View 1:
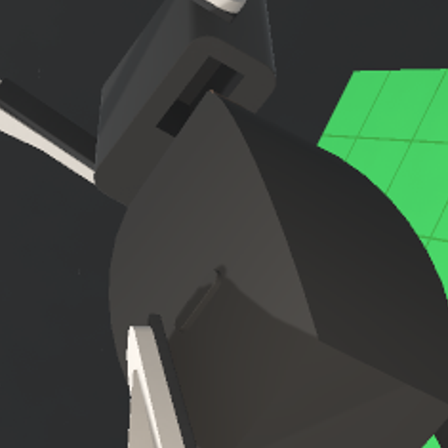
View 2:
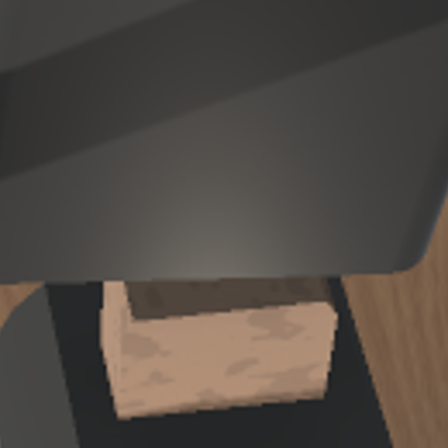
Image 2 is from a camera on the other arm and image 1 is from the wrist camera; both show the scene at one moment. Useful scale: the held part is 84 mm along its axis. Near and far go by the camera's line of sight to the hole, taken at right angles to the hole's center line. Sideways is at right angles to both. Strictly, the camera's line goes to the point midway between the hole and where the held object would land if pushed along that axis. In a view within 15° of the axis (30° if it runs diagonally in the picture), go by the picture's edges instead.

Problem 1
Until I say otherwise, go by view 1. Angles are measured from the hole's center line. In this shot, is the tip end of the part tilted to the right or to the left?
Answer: It's tilted to the left.
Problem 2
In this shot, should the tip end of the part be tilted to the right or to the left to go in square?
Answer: It should be tilted to the right.
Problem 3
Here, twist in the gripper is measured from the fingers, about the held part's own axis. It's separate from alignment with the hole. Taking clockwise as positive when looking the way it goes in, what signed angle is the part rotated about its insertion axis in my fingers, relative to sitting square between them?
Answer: 28.3°
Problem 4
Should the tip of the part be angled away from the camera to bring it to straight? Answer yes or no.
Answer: no
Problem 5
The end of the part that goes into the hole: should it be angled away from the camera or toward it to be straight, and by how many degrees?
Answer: Toward the camera, 3.7°
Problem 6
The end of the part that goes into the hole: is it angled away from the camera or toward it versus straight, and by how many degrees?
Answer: Away from the camera, 3.7°
